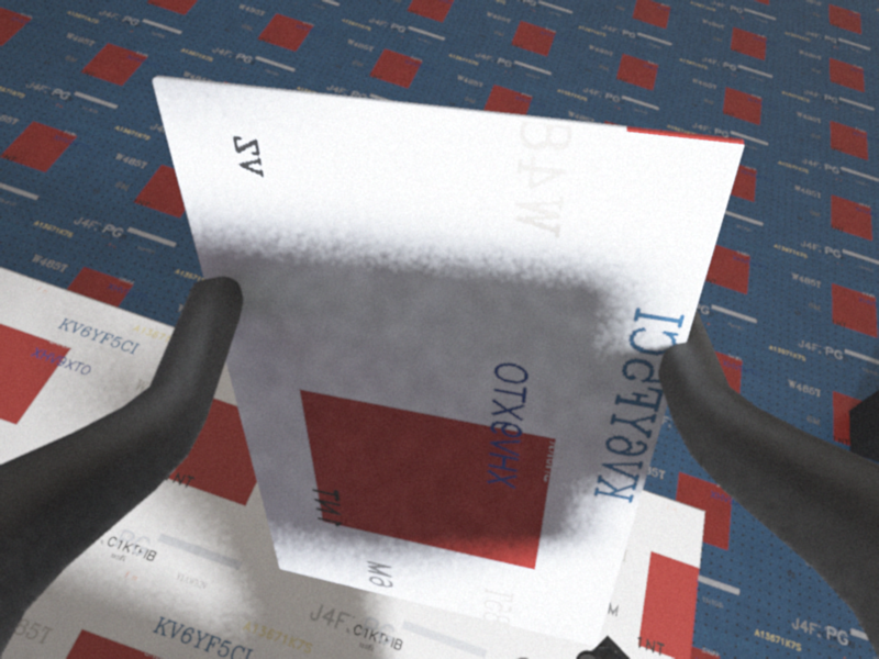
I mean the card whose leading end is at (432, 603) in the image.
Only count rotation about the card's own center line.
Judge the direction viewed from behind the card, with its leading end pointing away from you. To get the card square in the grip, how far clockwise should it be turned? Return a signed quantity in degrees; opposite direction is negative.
-15
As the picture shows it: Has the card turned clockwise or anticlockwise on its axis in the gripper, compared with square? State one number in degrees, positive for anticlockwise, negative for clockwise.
-15
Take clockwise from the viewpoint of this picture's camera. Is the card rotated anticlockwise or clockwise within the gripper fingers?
Clockwise
